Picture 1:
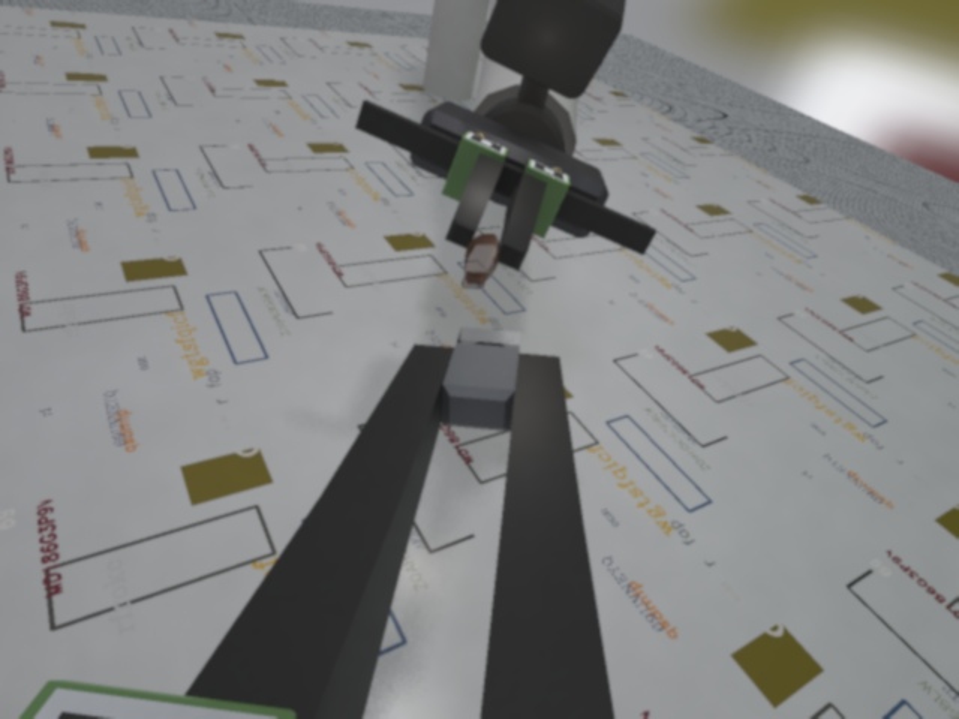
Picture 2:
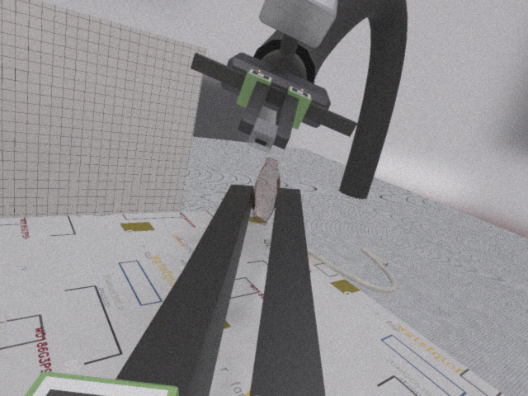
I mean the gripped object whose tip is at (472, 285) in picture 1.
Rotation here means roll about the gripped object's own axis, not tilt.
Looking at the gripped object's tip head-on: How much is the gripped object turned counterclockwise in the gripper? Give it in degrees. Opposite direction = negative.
21.1
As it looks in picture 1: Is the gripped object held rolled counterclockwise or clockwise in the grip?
counterclockwise
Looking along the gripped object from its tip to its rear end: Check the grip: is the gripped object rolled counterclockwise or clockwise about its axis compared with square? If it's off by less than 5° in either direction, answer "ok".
counterclockwise
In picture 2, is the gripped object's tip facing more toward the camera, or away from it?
away
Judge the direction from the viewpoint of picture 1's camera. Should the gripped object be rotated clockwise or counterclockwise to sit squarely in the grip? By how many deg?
clockwise, 21.1°
